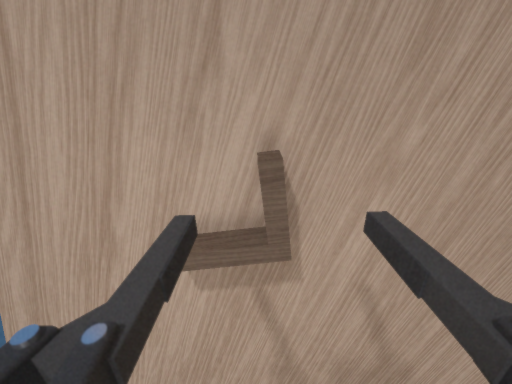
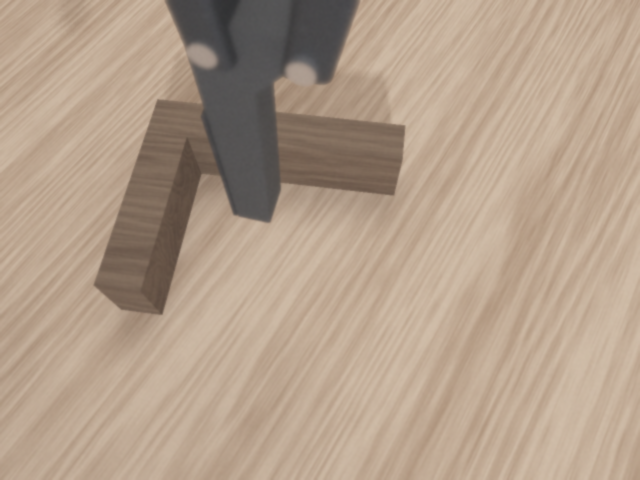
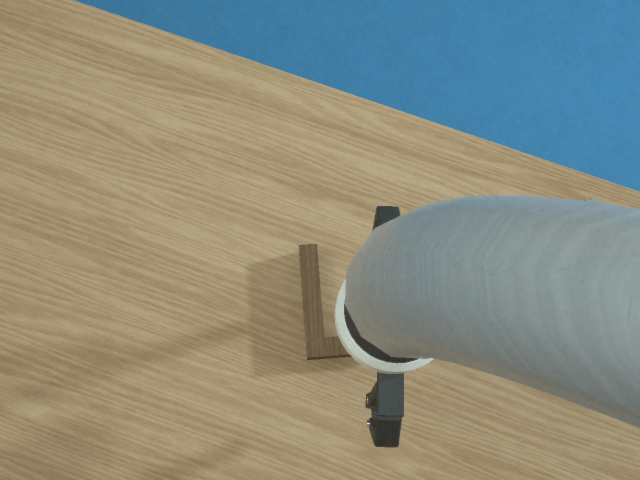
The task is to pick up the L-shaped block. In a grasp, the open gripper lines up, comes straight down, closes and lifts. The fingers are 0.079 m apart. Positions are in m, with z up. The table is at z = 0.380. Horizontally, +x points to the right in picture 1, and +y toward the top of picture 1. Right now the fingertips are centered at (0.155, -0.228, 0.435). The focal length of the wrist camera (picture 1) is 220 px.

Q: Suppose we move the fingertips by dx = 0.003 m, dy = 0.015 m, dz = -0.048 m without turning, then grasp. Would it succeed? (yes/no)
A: yes
